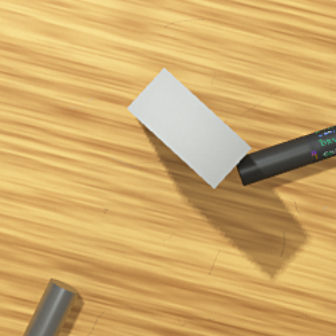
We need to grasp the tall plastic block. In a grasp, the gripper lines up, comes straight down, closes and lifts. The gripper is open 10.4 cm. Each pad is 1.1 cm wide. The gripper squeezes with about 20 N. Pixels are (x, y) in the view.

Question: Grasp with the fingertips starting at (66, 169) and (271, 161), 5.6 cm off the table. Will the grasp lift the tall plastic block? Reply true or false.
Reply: false
